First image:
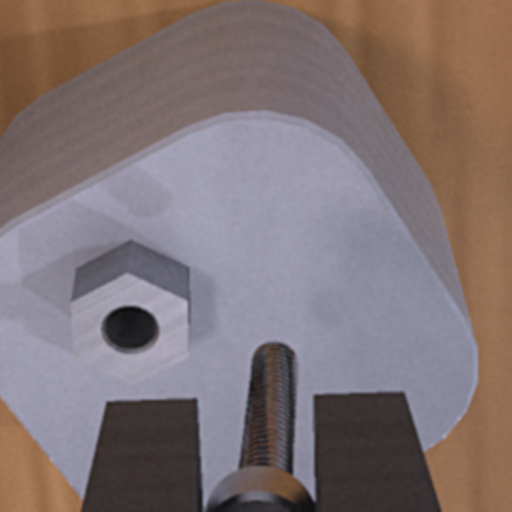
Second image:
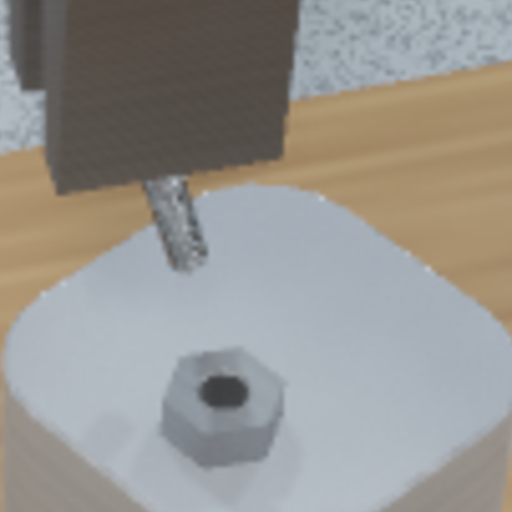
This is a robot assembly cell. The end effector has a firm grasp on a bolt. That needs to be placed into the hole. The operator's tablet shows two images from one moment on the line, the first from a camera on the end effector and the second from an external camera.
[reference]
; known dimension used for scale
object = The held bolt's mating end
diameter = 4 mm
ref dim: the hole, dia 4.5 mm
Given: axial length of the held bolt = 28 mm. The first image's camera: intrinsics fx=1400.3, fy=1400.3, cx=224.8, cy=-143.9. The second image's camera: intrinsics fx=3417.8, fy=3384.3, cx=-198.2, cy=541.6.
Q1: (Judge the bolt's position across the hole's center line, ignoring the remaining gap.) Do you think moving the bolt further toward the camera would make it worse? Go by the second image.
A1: No
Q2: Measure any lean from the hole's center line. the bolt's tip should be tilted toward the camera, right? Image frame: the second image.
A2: yes
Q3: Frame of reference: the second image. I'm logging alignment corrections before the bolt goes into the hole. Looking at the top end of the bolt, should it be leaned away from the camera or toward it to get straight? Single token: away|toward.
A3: away
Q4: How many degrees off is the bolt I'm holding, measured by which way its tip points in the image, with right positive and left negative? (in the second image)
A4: 13°
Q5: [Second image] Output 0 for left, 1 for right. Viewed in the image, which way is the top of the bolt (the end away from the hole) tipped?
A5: 0
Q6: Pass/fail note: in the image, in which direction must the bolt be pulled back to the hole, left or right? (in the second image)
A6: Right
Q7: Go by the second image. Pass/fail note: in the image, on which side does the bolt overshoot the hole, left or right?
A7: Left
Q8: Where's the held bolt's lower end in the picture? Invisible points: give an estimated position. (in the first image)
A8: (275, 362)
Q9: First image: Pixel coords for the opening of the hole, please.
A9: (130, 330)
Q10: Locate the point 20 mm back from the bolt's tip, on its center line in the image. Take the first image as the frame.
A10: (264, 488)
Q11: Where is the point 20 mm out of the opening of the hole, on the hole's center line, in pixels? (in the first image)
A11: (114, 505)
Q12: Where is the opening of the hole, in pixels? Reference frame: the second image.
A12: (223, 390)
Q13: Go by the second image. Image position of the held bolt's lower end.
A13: (188, 258)
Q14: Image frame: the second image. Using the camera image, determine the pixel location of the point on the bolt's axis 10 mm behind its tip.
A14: (167, 193)
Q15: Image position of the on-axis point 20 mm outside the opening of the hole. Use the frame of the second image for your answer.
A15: (234, 236)
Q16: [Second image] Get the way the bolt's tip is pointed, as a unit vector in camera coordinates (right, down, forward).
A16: [0.28, 0.53, 0.80]
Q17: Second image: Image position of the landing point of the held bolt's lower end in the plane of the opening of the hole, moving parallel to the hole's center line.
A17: (186, 297)
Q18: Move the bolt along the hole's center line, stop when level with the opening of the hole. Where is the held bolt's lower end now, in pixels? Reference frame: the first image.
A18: (273, 322)
